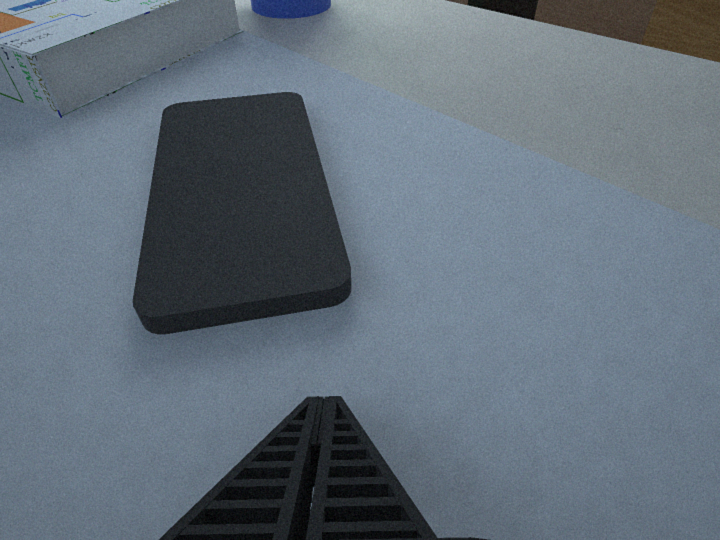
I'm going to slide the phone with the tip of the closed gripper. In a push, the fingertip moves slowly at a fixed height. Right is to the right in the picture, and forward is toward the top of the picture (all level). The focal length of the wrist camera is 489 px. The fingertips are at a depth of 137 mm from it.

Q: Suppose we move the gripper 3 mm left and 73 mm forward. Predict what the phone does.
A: It slides, and turns counterclockwise by about 10° (seen from above).
